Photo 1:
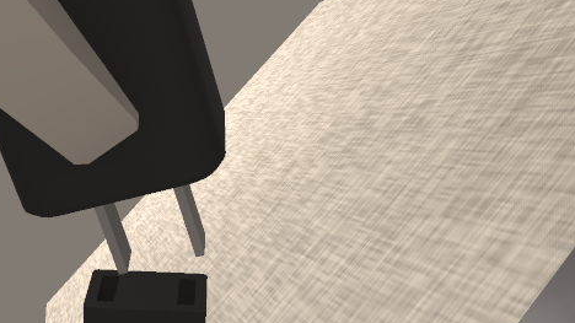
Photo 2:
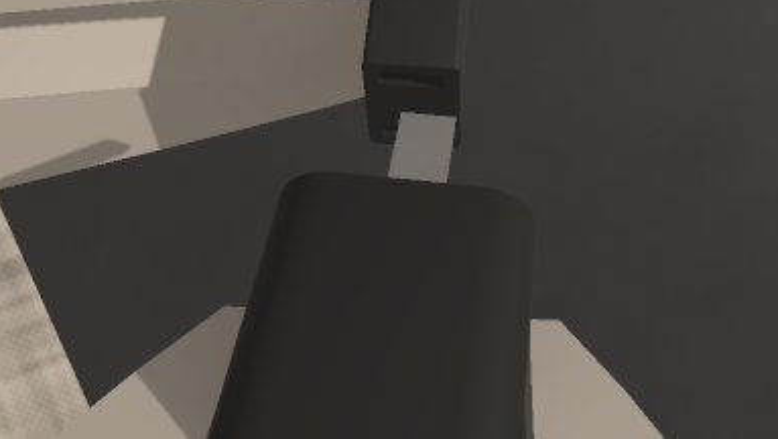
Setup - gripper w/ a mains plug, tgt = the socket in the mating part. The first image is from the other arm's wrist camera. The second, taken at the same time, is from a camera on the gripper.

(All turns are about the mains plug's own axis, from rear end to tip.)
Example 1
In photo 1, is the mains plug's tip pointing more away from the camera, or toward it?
away
